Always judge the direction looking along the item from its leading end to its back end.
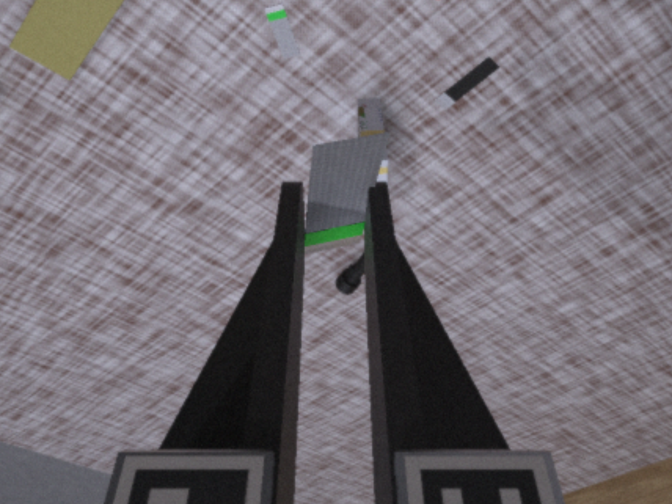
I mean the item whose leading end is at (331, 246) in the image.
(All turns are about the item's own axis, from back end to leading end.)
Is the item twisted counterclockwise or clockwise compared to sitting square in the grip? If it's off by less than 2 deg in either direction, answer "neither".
Clockwise
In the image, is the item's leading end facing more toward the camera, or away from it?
Away
